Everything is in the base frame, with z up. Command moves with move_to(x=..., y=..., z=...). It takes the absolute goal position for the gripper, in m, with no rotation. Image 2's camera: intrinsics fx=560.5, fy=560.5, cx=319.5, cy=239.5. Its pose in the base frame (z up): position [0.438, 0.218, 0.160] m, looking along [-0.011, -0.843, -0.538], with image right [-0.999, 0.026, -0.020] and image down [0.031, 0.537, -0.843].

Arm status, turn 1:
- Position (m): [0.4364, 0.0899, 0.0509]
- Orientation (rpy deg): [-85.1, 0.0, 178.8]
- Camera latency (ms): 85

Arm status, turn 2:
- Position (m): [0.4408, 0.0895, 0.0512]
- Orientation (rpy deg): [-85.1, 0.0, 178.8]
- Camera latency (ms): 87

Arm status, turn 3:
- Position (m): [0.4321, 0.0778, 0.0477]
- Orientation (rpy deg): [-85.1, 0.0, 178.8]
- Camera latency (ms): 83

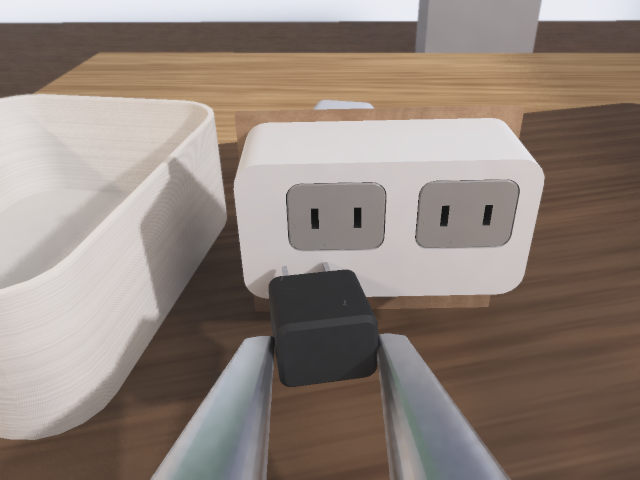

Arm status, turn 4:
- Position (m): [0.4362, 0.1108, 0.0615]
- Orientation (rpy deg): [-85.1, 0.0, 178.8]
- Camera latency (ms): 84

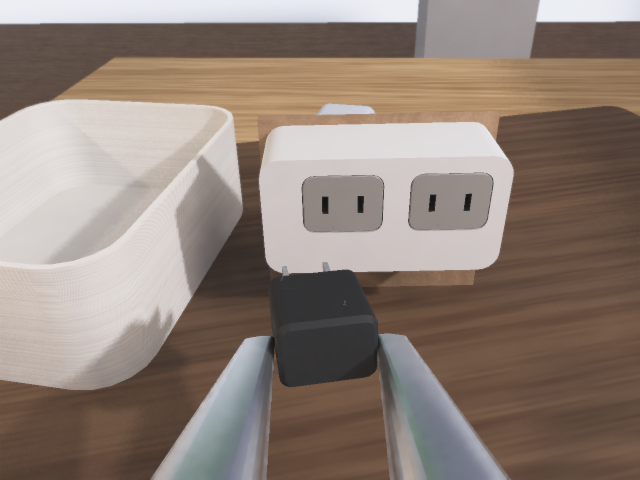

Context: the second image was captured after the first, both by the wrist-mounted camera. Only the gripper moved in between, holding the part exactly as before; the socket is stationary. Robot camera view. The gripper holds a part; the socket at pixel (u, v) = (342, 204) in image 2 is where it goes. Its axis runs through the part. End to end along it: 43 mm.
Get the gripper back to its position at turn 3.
move_to(x=0.4321, y=0.0778, z=0.0477)
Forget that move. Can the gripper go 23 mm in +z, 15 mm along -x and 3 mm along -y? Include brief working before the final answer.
Now at [0.4362, 0.1108, 0.0615]
Move by [-0.0150, -0.0030, 0.0230]
x: 0.4362 - 0.0150 = 0.4212
y: 0.1108 - 0.0030 = 0.1078
z: 0.0615 + 0.0230 = 0.0845
Answer: move_to(x=0.4212, y=0.1078, z=0.0845)
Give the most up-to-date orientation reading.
[-85.1, 0.0, 178.8]
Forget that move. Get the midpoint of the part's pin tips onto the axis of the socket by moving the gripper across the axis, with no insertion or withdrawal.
move_to(x=0.4230, y=0.1111, z=0.0661)
